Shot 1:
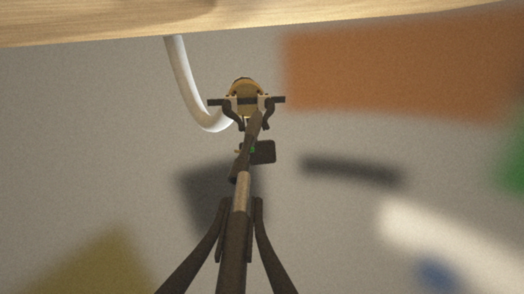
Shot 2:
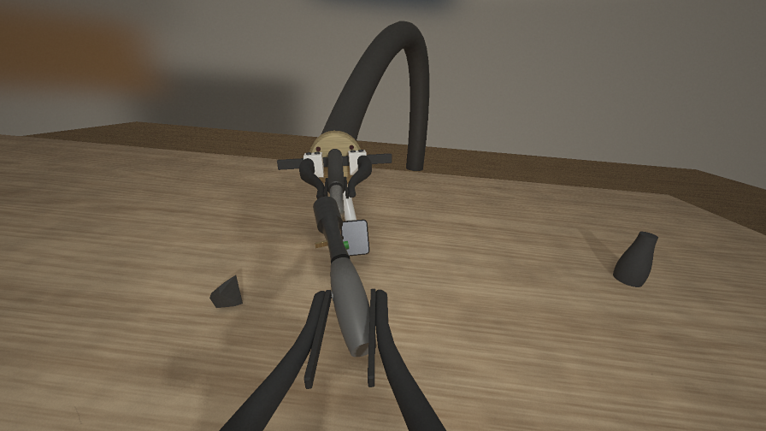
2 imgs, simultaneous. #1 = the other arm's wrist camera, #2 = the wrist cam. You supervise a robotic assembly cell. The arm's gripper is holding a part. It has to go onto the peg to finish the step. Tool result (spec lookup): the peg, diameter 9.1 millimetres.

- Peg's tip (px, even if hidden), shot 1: [244, 174]
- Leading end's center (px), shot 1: [236, 181]
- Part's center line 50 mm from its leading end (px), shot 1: [250, 137]
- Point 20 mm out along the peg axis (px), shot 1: [246, 156]
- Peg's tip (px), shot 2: [337, 215]
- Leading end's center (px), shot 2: [325, 205]
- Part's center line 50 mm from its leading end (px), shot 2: [342, 270]
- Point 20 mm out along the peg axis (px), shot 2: [337, 234]
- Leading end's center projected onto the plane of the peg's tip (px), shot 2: [325, 204]
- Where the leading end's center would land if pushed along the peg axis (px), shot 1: [236, 182]
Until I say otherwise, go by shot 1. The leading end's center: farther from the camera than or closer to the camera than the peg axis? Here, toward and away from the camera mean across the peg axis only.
Farther
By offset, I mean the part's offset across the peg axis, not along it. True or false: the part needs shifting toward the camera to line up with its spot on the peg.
True
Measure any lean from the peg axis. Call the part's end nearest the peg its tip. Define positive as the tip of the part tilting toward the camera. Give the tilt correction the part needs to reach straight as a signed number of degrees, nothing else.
11
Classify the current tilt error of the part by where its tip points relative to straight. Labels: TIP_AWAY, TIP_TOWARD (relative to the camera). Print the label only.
TIP_AWAY
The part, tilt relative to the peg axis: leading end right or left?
Left
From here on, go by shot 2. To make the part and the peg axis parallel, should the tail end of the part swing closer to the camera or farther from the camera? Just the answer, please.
Closer
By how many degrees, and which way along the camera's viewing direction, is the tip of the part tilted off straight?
8° toward the camera
